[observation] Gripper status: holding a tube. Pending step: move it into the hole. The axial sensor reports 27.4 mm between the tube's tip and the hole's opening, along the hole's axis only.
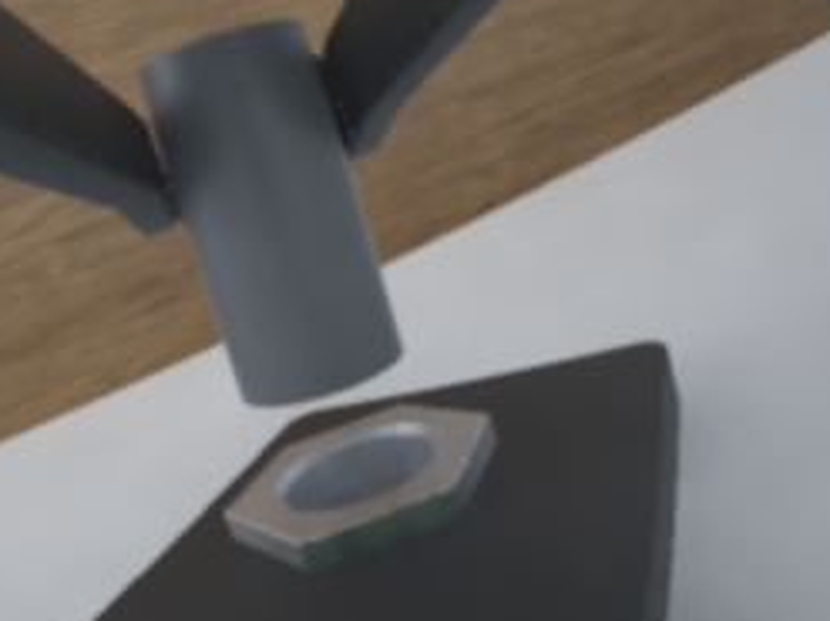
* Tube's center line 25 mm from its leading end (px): (285, 254)
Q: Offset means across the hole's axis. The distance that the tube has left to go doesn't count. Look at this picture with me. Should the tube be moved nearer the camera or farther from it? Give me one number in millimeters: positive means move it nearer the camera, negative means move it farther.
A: -13.9 mm
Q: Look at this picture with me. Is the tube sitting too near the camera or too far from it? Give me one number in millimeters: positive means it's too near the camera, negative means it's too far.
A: +13.9 mm
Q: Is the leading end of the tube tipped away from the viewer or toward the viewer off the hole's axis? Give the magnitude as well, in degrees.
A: 1° toward
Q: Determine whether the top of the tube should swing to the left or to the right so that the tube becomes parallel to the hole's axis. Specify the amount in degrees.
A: 3° left
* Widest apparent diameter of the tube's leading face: 170 px
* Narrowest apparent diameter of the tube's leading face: 45 px
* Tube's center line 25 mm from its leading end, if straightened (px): (279, 256)
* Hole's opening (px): (356, 465)
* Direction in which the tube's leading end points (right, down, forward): [0.31, 0.95, 0.06]
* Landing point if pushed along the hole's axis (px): (365, 488)
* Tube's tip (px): (322, 372)
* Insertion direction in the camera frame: [0.35, 0.93, 0.07]
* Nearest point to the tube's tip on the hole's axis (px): (316, 355)
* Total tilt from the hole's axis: 3°
